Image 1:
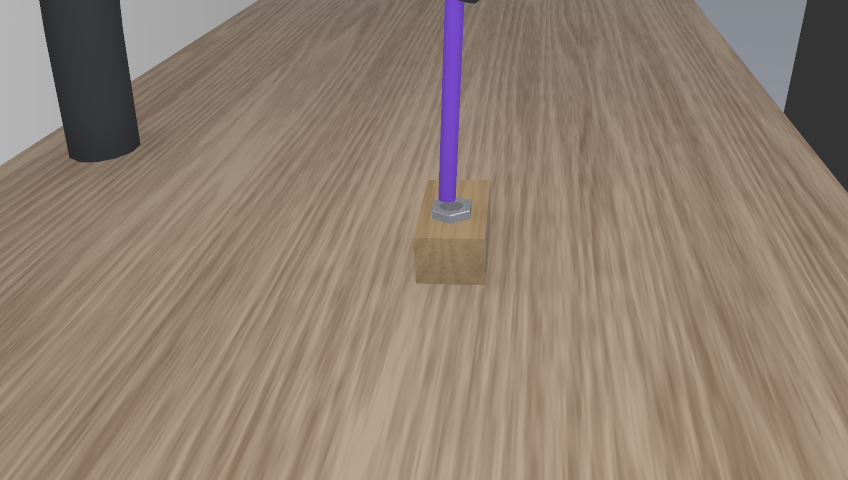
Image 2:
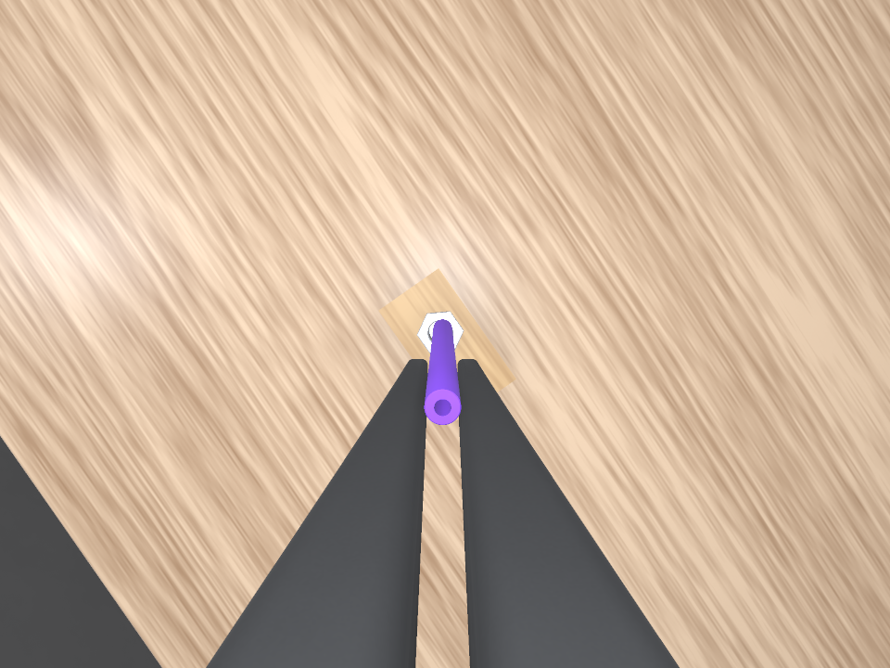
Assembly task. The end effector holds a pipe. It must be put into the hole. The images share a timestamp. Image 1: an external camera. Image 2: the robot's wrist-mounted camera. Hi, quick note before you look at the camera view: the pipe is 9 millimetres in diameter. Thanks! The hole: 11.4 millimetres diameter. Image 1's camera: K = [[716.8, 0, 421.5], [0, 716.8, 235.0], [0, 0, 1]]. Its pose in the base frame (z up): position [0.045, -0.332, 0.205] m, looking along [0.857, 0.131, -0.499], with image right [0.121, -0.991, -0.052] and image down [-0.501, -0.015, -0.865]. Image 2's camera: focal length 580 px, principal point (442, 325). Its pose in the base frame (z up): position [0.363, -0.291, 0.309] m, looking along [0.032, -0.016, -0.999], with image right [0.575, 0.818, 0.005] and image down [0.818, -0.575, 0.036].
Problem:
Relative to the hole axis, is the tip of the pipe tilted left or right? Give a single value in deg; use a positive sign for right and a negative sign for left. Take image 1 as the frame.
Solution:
-4
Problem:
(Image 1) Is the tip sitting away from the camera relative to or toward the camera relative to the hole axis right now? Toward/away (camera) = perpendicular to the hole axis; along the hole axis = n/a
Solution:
toward
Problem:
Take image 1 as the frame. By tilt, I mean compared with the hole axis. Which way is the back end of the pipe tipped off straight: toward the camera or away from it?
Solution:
The back end is tipped away from the camera.
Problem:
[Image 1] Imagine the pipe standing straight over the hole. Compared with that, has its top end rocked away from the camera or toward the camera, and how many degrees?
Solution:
Away from the camera, 4 degrees.
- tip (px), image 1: (447, 199)
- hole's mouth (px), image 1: (451, 205)
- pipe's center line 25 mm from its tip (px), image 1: (448, 153)
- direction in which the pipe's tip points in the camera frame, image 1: [-0.02, 0.90, 0.43]
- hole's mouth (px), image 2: (440, 332)
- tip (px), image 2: (442, 328)
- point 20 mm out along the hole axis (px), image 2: (440, 335)
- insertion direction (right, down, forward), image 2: [0.00, -0.04, 1.00]
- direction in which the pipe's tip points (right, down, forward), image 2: [0.00, -0.14, 0.99]
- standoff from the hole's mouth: 4.1 mm
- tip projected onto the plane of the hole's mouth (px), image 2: (442, 328)
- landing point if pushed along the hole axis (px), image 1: (447, 206)
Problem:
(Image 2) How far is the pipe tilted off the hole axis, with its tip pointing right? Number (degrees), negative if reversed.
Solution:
0
